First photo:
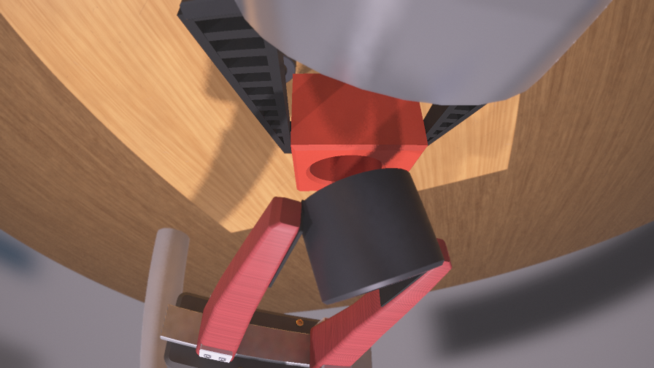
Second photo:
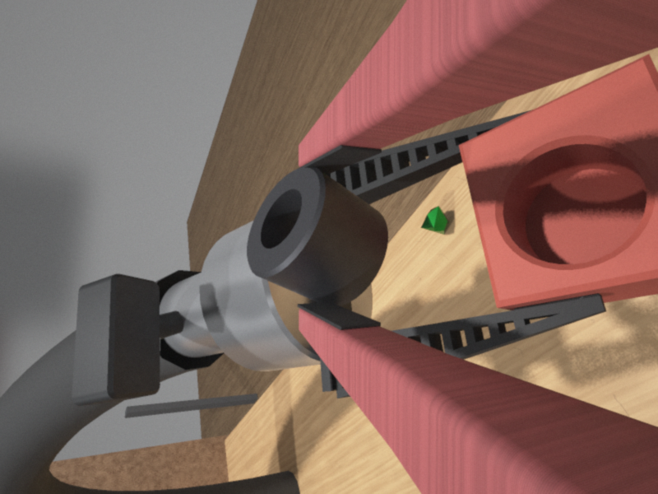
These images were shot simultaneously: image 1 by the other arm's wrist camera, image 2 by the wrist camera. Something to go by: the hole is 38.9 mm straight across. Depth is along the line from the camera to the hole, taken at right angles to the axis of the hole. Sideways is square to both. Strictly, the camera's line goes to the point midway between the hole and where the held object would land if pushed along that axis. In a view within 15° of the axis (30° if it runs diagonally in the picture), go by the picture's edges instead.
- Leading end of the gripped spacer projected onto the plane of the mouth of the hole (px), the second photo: (400, 268)
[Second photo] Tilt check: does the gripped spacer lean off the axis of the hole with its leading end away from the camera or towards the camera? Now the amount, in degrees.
12° towards
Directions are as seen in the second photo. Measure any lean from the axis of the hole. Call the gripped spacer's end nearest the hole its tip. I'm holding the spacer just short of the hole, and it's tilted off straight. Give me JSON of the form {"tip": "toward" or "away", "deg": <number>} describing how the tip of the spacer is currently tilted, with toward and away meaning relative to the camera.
{"tip": "toward", "deg": 12}
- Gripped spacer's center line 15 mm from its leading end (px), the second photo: (313, 236)
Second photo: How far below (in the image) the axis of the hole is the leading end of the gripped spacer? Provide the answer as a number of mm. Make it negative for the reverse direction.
45.2
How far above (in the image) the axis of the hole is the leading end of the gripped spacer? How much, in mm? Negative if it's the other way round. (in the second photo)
-45.2
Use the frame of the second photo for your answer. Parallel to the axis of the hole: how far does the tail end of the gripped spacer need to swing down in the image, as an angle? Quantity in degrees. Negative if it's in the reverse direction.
9
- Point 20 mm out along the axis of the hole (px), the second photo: (547, 182)
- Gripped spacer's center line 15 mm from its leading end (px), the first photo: (370, 243)
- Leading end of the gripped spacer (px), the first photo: (354, 198)
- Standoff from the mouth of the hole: 34.2 mm
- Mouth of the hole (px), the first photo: (346, 172)
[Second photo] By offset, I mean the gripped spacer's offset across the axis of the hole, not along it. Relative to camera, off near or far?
Far
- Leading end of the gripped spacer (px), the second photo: (345, 254)
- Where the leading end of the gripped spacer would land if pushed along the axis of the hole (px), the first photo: (348, 105)
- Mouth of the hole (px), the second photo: (565, 201)
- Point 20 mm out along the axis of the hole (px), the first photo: (348, 208)
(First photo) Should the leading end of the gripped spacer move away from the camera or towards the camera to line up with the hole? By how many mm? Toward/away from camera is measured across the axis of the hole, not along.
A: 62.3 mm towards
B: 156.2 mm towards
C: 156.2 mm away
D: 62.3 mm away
D
